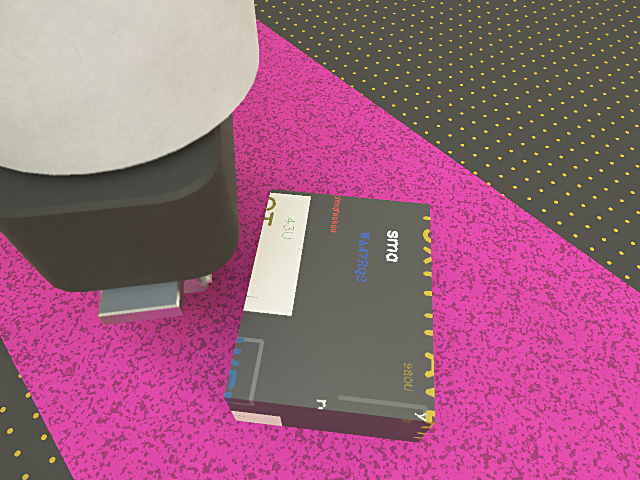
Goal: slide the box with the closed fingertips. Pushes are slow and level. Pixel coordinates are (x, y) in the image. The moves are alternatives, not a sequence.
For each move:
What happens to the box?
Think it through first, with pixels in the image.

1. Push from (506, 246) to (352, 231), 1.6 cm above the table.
Center of mass: (338, 305)
Looking along the push, its line passes 3.3 cm right of the center of mass.
Pushing on the right turns it counterclockwise.
Answer: It slides, and turns counterclockwise by about 35° (seen from above).

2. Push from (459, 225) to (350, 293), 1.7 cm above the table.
Center of mass: (338, 305)
Looking along the push, its line passes 0.1 cm right of the center of mass.
The fingertip meets that side 41° from head-on, so it slides along it, and the force ends up right of the center of mass.
That turns it counterclockwise.
Answer: It slides, and turns counterclockwise by about 15° (seen from above).

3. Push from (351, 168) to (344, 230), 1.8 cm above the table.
Center of mass: (338, 305)
Looking along the push, its line passes 0.1 cm right of the center of mass.
That leaves almost no lever to turn it.
Answer: It slides along with almost no turn.
